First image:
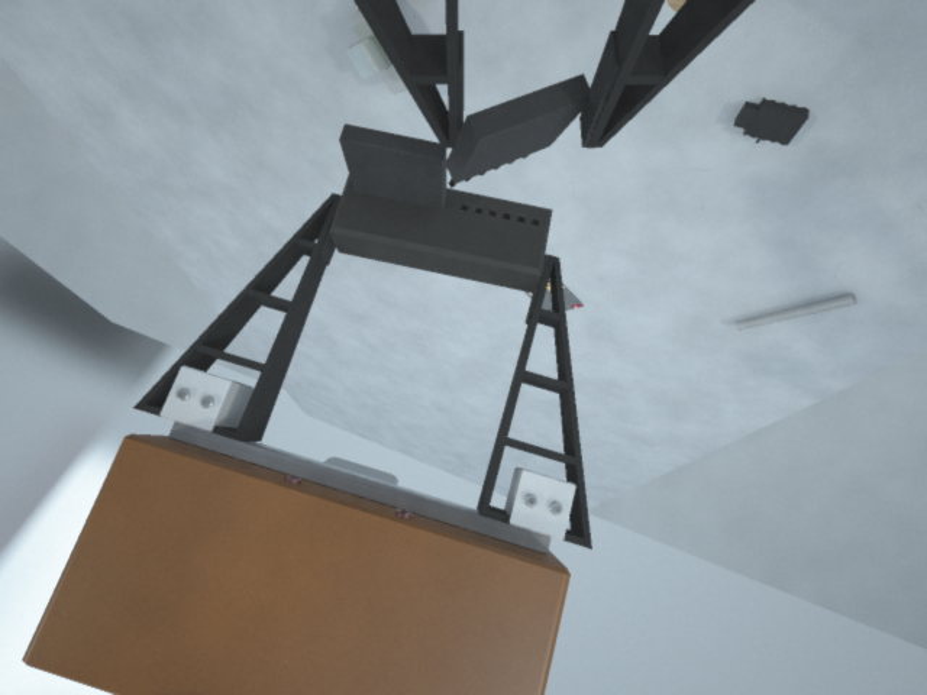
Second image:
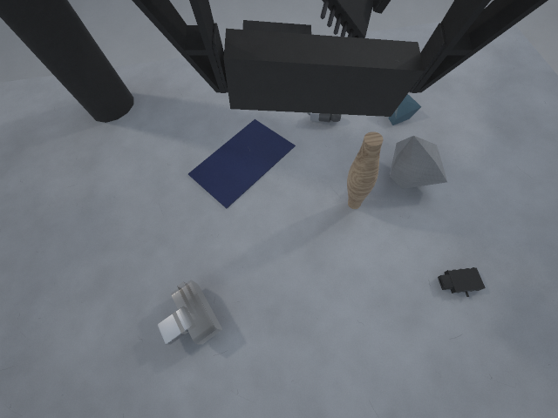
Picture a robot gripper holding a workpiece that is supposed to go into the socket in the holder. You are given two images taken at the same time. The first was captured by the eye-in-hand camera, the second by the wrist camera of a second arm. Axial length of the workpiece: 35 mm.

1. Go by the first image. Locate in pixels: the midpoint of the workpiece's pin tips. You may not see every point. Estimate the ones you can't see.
(488, 170)
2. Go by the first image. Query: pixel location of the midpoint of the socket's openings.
(499, 214)
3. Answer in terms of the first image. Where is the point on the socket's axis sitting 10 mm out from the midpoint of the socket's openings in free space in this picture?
(503, 196)
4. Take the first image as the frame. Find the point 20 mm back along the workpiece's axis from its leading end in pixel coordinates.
(510, 138)
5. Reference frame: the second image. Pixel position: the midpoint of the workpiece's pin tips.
(338, 37)
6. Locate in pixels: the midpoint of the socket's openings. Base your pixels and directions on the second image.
(355, 74)
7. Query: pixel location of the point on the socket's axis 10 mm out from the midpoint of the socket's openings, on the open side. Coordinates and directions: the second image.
(353, 57)
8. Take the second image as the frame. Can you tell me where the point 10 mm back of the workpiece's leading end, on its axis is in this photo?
(343, 18)
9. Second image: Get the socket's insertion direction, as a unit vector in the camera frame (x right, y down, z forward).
[0.01, 0.95, -0.32]
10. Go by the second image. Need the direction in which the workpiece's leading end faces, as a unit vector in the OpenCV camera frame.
[-0.25, 0.96, -0.13]
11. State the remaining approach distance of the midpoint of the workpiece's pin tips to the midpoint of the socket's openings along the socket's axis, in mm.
21.9 mm
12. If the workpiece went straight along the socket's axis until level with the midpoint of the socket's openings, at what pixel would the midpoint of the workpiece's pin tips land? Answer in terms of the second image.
(342, 73)
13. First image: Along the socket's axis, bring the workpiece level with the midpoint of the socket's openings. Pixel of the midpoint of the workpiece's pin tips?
(482, 211)
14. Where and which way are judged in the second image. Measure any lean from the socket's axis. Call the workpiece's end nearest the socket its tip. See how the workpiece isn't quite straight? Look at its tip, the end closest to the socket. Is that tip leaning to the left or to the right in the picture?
Left
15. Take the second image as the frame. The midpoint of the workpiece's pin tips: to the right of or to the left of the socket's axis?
Left
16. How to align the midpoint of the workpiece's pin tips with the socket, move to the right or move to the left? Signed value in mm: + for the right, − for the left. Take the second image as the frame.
5.5
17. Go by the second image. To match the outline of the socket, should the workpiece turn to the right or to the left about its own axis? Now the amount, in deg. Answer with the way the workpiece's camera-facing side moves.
39.9 degrees left
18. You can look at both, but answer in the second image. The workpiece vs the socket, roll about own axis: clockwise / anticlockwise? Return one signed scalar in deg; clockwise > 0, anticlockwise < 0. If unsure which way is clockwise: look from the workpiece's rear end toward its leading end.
-39.9
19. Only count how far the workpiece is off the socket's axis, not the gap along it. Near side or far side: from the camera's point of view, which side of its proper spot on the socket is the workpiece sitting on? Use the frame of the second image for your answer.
Near side
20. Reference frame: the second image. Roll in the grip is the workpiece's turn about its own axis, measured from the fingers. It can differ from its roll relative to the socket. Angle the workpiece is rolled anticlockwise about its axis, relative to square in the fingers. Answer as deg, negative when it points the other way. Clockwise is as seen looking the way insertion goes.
25.6
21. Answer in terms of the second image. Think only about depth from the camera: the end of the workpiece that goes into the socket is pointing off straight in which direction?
Away from the camera
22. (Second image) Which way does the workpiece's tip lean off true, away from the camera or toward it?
Away
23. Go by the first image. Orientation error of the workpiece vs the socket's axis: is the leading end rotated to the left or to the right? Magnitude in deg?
13.4 degrees left
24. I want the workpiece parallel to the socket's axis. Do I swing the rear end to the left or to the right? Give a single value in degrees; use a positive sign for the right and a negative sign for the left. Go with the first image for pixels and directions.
-13.4
